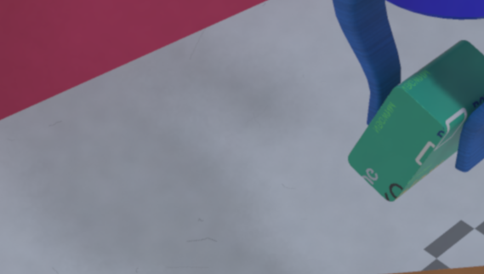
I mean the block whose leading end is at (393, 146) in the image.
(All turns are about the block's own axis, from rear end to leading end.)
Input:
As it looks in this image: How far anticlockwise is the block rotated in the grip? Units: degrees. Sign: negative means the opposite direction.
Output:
-22
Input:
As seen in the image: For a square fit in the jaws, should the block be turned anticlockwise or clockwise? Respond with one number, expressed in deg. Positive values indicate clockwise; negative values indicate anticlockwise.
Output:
-22
